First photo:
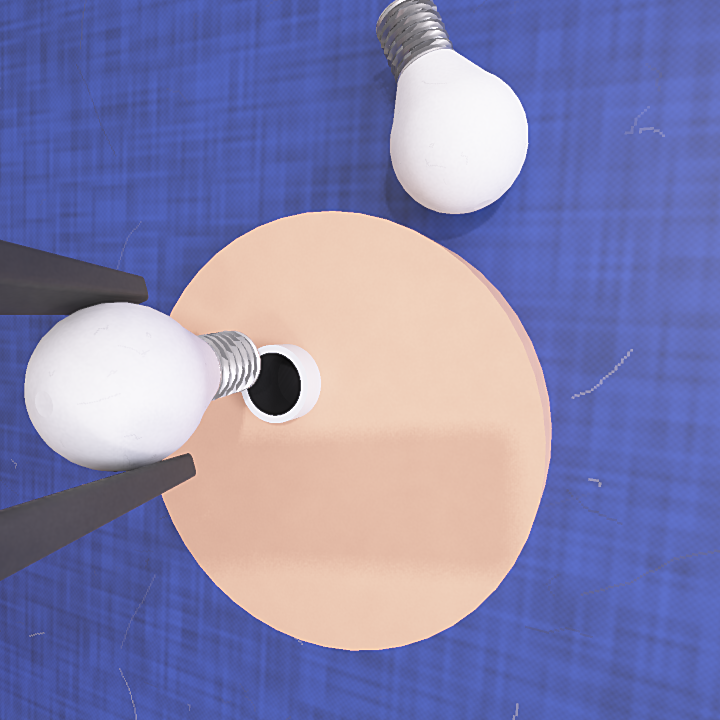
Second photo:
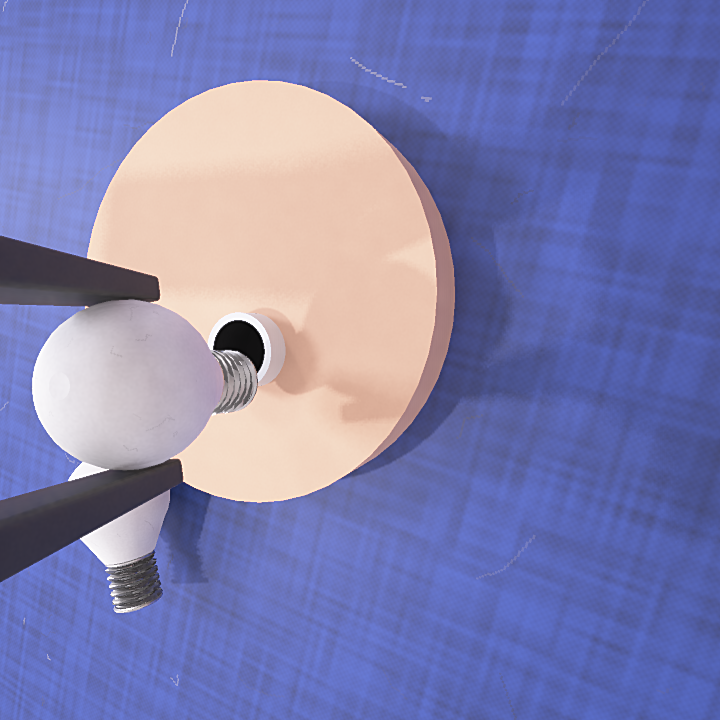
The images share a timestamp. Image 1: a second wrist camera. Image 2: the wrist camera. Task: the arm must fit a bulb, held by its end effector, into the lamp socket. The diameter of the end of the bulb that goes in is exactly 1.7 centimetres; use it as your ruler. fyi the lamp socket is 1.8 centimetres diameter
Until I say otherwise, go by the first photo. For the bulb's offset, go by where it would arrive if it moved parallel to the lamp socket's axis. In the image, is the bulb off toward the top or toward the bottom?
Top
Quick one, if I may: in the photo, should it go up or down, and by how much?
Down, 8 mm
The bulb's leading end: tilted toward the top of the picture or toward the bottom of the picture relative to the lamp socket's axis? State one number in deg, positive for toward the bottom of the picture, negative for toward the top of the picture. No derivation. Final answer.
-4.6
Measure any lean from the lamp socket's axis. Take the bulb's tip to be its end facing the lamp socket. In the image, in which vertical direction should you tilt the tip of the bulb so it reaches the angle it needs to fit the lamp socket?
Down
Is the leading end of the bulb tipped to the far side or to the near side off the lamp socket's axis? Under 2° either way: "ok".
near side
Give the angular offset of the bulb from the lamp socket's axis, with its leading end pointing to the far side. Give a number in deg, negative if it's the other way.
-3.2
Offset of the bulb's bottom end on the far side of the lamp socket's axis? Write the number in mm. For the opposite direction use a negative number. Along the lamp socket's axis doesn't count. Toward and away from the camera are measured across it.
5
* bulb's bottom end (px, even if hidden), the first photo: (236, 360)
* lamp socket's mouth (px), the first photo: (273, 384)
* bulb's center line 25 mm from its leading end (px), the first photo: (167, 376)
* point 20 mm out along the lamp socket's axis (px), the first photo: (229, 391)
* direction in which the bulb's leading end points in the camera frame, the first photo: [0.43, -0.14, 0.89]
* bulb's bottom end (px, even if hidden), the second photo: (232, 381)
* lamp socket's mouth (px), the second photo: (238, 350)
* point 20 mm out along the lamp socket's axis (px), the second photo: (191, 354)
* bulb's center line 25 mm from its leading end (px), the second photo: (171, 383)
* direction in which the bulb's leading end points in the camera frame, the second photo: [0.34, 0.02, 0.94]
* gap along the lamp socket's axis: 9 mm
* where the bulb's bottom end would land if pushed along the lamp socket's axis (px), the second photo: (251, 378)
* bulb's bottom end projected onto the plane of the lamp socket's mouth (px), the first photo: (255, 358)
